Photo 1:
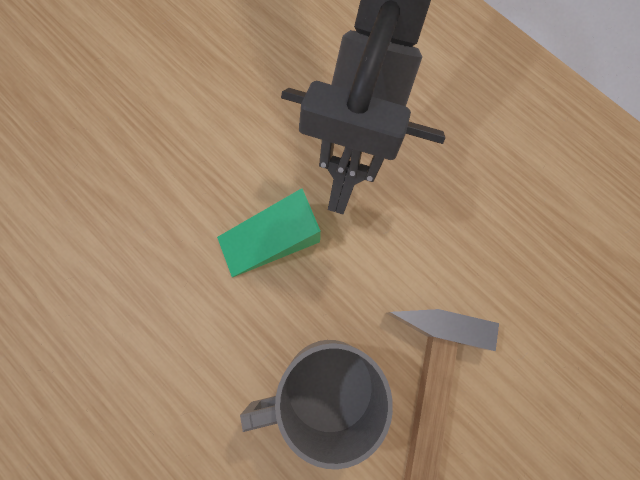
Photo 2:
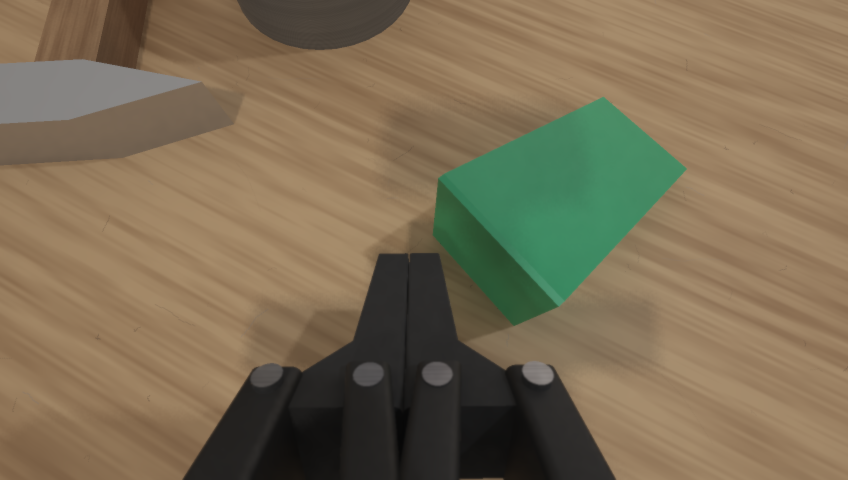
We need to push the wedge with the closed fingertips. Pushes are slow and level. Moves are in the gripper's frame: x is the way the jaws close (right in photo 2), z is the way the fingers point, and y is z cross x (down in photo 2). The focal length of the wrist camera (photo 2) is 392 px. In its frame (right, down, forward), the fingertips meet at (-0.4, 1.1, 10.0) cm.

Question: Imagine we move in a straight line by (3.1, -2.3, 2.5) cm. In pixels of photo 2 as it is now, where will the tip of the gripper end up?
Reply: (520, 164)

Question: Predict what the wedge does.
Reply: It slides, and turns clockwise by about 20° (seen from above).
